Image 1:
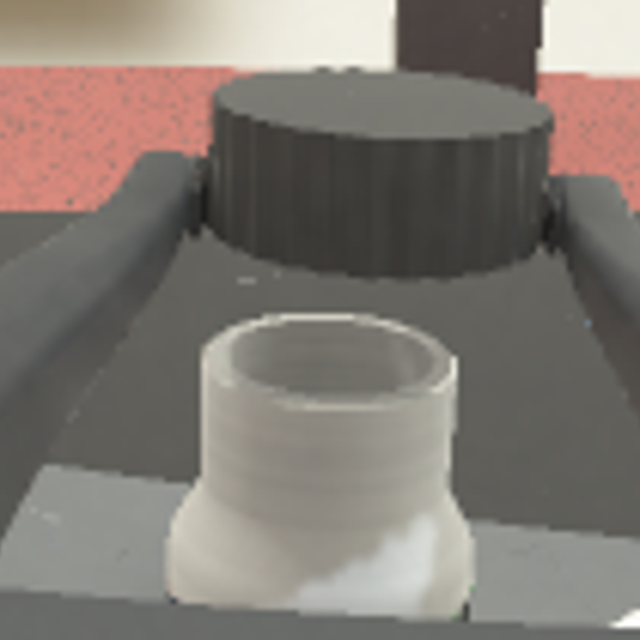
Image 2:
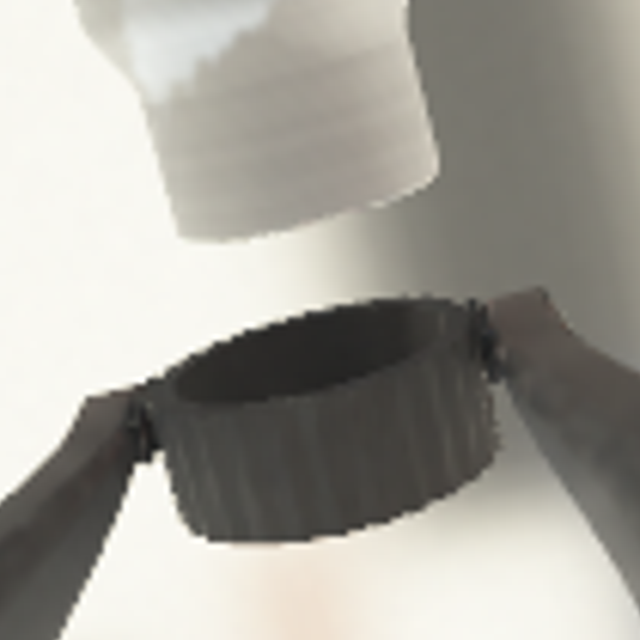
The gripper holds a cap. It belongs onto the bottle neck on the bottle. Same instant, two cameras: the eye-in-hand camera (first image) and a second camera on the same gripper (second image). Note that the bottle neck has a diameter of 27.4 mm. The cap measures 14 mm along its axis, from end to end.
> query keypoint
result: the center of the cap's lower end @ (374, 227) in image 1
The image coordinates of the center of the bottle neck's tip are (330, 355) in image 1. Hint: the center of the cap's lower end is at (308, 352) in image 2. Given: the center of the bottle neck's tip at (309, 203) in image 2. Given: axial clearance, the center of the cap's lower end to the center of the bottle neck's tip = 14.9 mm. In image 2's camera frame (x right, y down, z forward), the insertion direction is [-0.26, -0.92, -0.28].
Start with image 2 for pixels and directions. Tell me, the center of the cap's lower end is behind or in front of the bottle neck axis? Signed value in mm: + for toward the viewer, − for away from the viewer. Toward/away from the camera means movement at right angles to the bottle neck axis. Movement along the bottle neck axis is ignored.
0.1
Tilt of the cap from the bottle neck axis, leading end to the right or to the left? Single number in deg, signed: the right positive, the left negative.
0
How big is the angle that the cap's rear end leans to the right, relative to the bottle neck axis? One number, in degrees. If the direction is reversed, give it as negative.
0
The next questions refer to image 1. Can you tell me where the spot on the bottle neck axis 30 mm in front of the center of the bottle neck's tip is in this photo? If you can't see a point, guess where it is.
(343, 83)
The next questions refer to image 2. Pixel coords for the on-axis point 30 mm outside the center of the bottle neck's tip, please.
(380, 476)
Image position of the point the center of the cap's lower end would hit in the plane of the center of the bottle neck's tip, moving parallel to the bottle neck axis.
(271, 213)
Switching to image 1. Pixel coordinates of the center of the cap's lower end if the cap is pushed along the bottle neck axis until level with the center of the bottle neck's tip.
(367, 359)
